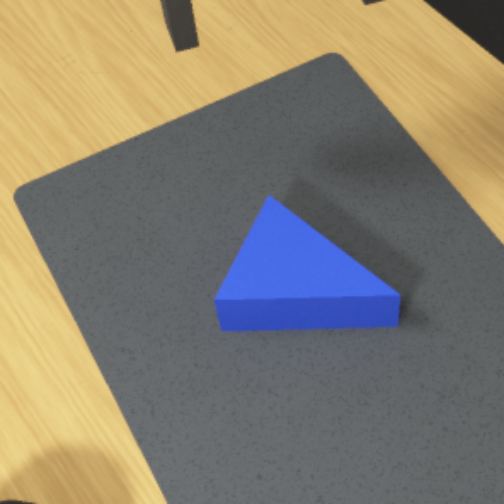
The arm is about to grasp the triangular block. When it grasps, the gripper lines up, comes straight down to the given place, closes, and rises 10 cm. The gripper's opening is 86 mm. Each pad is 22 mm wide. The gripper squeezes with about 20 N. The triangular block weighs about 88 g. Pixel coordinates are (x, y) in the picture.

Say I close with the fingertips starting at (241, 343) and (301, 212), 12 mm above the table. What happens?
It's held firmly, and lifts cleanly.
